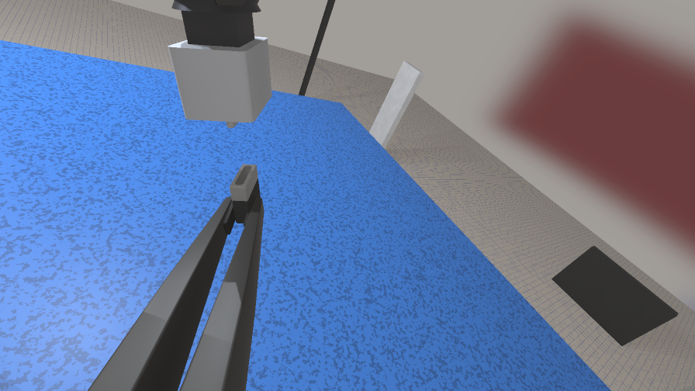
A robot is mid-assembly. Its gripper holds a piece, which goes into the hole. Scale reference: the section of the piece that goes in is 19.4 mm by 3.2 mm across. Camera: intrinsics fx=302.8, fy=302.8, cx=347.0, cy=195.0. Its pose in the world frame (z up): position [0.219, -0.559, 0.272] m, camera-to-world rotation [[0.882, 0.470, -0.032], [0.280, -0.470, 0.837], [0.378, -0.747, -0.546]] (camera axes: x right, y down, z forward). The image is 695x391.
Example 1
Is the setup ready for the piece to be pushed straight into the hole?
Yes. It's lined up and straight, so guide it straight in.
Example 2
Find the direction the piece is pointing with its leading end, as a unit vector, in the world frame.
[0.32, 0.06, -0.95]
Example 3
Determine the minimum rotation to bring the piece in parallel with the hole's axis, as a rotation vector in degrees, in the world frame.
[0, 0, 0]
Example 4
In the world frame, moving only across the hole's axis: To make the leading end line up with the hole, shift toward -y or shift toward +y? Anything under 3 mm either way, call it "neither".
neither
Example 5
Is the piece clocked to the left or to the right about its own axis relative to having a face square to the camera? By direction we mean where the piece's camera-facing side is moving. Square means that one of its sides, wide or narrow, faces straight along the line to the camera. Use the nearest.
left
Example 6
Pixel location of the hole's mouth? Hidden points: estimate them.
[243, 174]
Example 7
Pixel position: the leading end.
[235, 120]
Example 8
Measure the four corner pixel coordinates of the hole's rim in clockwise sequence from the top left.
[244, 165], [252, 165], [242, 185], [233, 184]
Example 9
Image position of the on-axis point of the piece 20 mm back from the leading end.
[229, 76]
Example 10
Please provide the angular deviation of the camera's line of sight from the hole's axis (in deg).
60
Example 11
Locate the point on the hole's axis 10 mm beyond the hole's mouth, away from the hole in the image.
[241, 157]
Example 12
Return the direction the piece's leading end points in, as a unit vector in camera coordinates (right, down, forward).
[-0.06, 0.83, 0.55]
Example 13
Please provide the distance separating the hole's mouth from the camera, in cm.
17.0 cm
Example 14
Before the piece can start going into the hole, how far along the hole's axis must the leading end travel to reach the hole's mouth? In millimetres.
29.7 mm
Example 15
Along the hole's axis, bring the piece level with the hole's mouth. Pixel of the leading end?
[244, 175]
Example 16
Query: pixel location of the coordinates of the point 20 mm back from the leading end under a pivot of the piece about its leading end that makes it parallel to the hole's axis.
[229, 76]
